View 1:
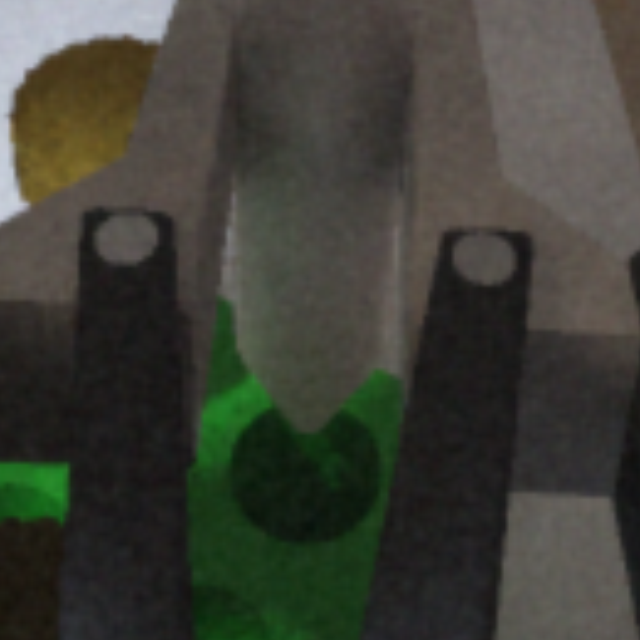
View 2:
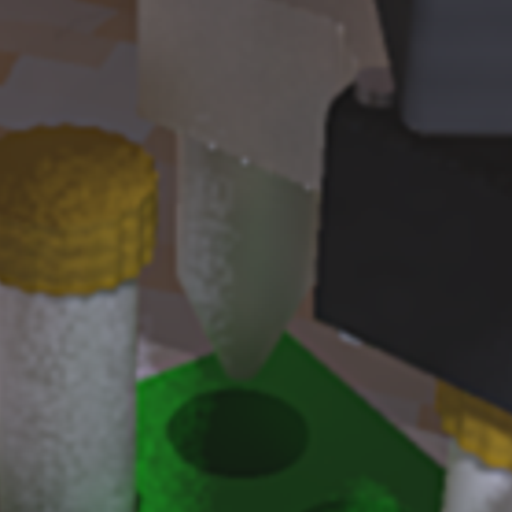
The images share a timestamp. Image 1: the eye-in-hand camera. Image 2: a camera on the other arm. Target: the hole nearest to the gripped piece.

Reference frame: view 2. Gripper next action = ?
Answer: It's lined up and straight, so guide it straight in.
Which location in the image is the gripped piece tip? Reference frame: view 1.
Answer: (308, 416)
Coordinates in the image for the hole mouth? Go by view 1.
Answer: (305, 468)
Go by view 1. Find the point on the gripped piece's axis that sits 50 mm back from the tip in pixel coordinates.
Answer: (322, 68)
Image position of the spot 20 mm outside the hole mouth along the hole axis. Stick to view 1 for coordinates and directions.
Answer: (309, 349)
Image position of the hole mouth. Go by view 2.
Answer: (238, 432)
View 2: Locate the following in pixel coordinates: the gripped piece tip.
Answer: (241, 370)
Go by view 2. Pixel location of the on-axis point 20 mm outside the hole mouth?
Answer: (244, 292)
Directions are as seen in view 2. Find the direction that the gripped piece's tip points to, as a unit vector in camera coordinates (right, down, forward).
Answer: [0.00, 0.85, 0.53]
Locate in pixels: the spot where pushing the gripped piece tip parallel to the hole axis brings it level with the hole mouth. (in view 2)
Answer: (238, 431)
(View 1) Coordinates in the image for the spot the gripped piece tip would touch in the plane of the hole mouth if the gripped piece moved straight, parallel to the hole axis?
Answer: (306, 468)
